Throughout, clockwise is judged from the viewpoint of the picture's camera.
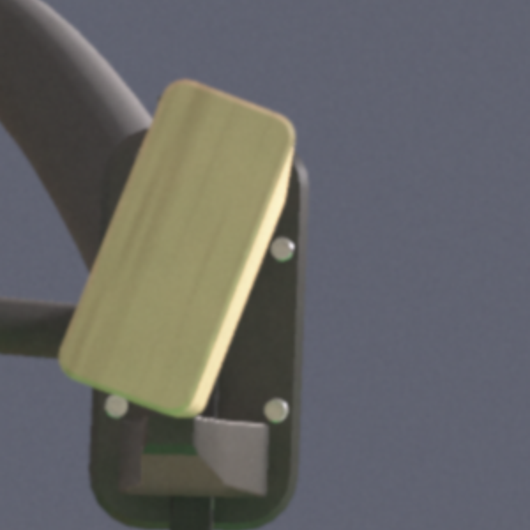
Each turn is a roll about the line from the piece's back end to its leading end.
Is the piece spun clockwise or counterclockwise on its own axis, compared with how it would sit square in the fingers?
Clockwise
